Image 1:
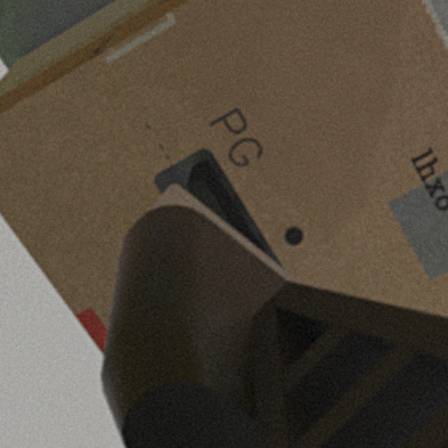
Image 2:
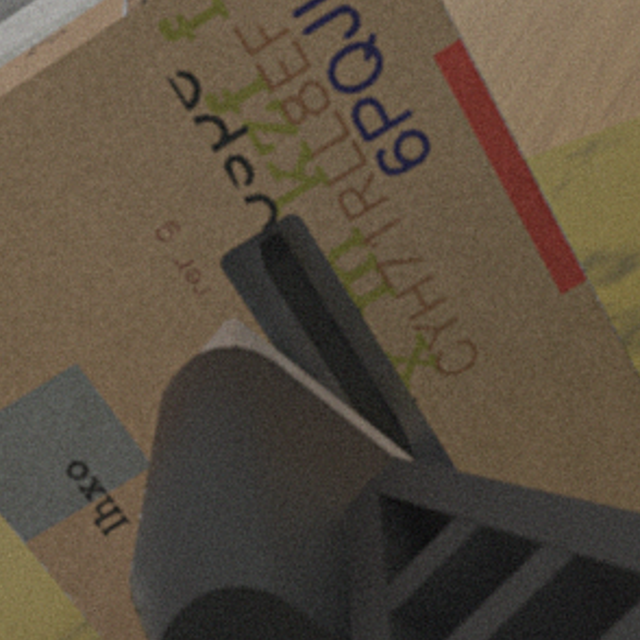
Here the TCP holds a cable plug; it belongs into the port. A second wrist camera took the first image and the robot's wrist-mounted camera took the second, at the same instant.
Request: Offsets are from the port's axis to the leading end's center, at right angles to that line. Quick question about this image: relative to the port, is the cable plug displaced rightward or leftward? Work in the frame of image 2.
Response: It's displaced leftward.
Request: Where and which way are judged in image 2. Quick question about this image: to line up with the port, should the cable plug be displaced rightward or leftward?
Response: It should be displaced rightward.
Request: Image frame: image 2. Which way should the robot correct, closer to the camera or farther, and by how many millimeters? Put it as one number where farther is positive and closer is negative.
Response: -1.7 mm
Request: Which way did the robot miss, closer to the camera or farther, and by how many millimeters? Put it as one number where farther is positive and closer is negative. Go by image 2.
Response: +1.7 mm
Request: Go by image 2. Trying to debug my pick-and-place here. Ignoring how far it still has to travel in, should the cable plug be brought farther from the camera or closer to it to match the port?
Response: Closer
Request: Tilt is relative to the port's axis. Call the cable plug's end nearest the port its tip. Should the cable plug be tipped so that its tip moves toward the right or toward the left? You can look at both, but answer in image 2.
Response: Its tip should move toward the left.
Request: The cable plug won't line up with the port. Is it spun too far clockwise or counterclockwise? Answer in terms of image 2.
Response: It's spun 18° too far counterclockwise.
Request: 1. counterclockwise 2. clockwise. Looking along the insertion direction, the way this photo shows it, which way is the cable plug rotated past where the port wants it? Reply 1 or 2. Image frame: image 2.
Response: 1
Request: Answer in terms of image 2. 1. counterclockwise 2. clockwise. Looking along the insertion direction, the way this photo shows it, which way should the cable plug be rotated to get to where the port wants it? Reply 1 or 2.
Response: 2
